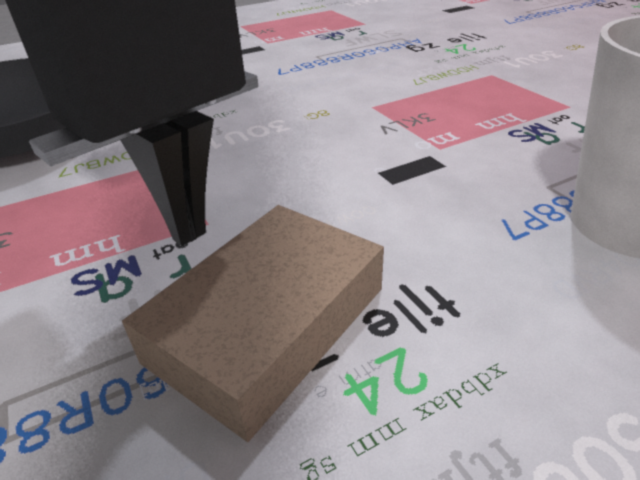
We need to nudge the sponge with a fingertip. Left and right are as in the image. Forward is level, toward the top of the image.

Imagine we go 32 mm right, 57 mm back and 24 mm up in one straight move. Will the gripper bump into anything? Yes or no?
No
